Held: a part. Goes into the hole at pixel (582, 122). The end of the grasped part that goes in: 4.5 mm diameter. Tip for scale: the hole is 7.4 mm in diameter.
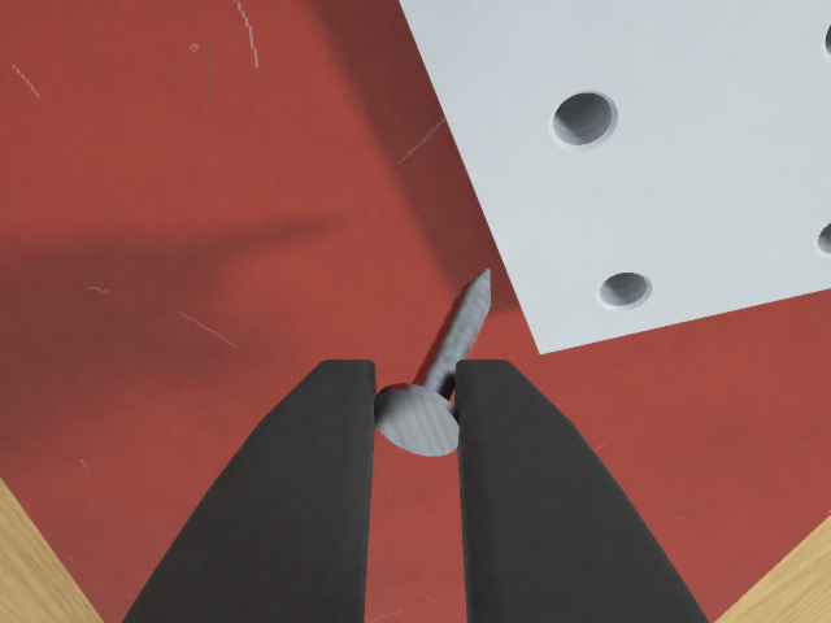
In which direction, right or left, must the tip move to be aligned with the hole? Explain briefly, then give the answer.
Tip at (487,270), hole at (582,122)
Gap along the axis ≈ 9.4 mm
Pushed straight in, it lands at (484,226)
Its miss has a component of 114.2 px left
Scale that way ≈ 7.55 px/mm
Offset = 114.2 / 7.55 = 15.1 mm
=> right

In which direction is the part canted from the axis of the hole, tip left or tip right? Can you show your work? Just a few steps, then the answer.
Tip at (487,270)
20 mm back along its center line: (440,371)
If it were straight, that would be at (496,388)
The difference has a component of 51.5 px left
At about 8.78 px/mm, that's 51.5 / 8.78 = 5.9 mm
Its back end leans asin(5.9 / 20) = 17° that way, so its tip points right
=> right

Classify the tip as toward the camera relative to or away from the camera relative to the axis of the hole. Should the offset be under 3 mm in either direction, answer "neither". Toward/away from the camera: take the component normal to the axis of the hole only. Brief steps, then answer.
Tip at (487,270), hole at (582,122)
Gap along the axis ≈ 9.4 mm
Pushed straight in, it lands at (484,226)
Its miss has a component of 82.3 px away from the camera
Scale that way ≈ 6.16 px/mm
Offset = 82.3 / 6.16 = 13.4 mm
=> away

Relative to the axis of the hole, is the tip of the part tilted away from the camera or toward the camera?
away
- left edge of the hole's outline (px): (553,128)
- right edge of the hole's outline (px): (612,115)
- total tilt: 19°
